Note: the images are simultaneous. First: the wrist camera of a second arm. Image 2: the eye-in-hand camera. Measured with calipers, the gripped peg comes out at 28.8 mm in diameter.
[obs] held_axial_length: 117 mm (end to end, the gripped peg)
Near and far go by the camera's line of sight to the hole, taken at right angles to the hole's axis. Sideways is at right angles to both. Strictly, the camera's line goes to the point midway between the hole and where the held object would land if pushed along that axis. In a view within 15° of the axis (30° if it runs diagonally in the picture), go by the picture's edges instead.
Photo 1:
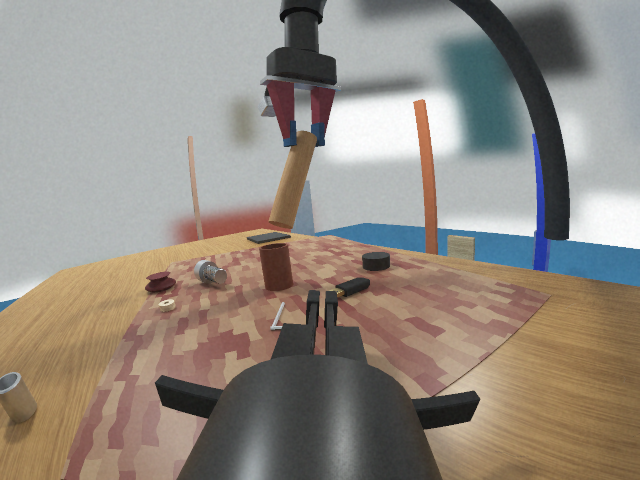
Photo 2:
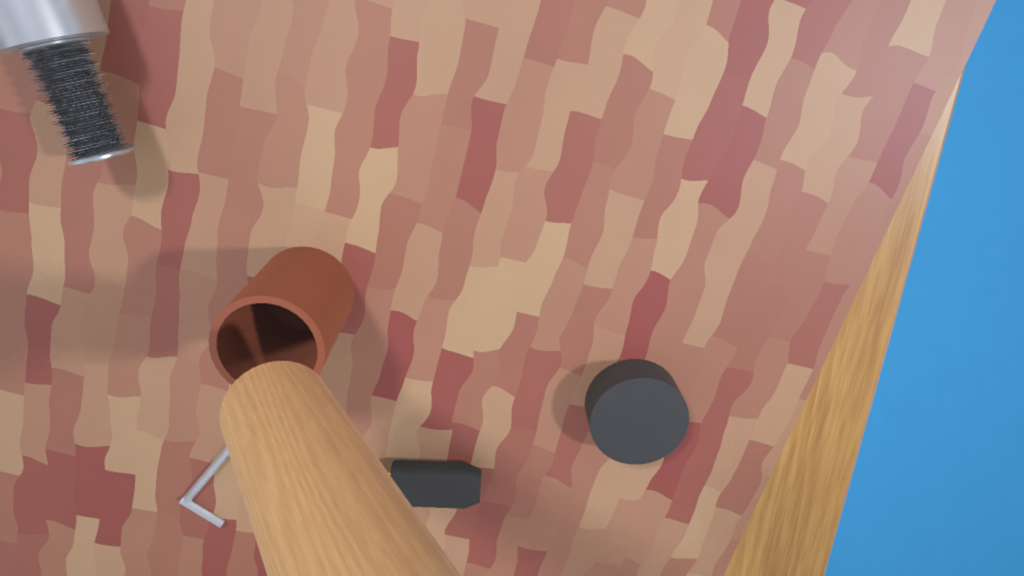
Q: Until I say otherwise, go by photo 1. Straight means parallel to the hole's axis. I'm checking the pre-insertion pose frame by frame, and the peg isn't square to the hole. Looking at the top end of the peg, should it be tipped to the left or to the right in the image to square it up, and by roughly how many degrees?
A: To the left, about 22°
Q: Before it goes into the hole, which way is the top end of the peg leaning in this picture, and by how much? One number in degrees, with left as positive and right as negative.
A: -22°
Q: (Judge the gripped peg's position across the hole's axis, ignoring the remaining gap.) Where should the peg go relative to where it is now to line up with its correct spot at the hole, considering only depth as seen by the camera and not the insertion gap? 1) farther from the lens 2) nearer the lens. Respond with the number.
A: 1
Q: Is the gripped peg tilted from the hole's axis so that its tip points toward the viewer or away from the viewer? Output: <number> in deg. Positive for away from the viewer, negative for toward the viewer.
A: -17
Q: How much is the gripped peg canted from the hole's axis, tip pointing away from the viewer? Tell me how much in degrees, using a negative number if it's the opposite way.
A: -17
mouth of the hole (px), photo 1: (273, 246)
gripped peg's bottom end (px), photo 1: (280, 225)
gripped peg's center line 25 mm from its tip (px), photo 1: (286, 204)
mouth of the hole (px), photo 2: (267, 349)
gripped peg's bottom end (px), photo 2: (276, 411)
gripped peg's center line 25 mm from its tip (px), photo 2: (297, 452)
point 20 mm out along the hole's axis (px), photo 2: (245, 380)
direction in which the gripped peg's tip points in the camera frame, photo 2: [-0.48, -0.25, 0.84]
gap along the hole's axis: 24 mm
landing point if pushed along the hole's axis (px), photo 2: (298, 371)
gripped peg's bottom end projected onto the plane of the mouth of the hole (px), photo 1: (283, 245)
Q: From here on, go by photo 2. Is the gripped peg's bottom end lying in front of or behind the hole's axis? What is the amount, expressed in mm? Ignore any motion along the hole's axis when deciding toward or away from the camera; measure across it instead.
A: 1 mm behind
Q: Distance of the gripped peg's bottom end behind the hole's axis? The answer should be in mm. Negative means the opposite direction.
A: +1
